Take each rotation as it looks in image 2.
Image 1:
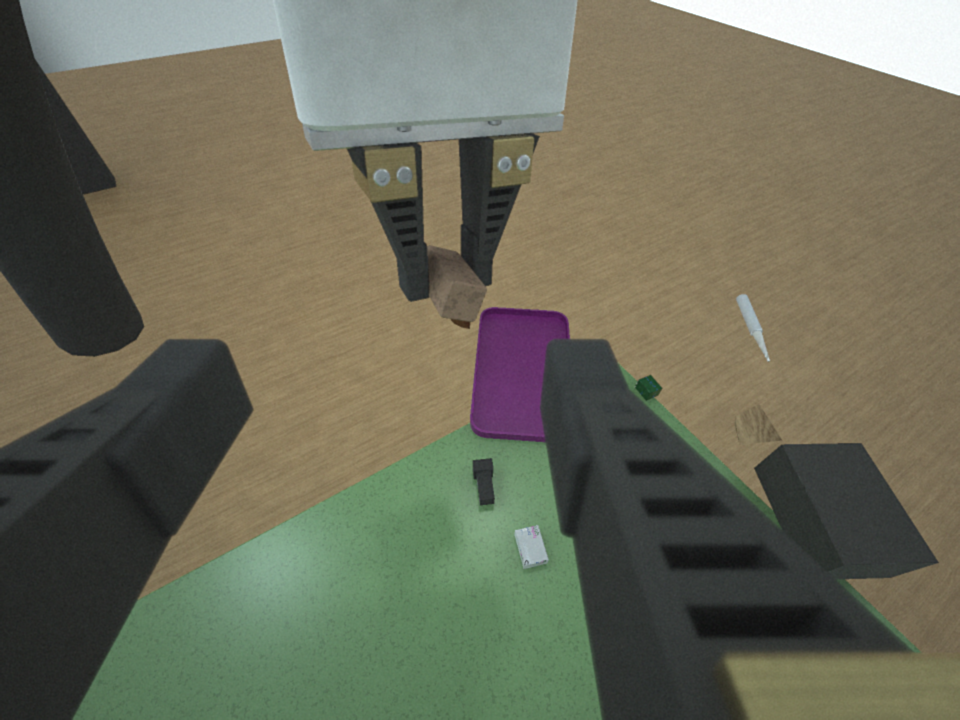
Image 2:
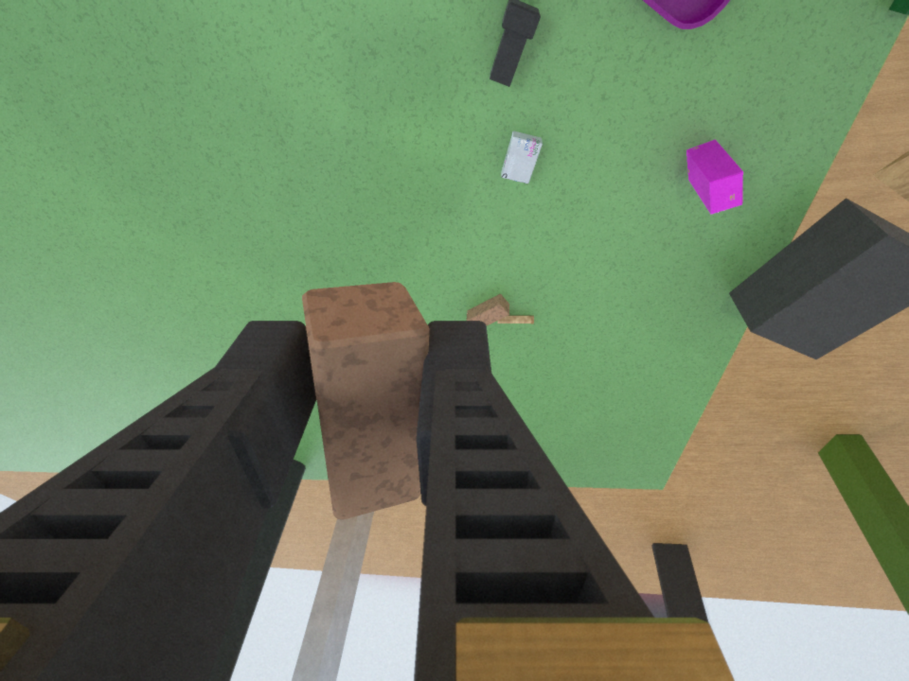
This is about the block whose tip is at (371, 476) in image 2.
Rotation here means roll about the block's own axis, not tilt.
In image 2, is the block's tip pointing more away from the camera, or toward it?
Away
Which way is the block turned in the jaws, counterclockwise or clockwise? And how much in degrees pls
Counterclockwise, 21 deg
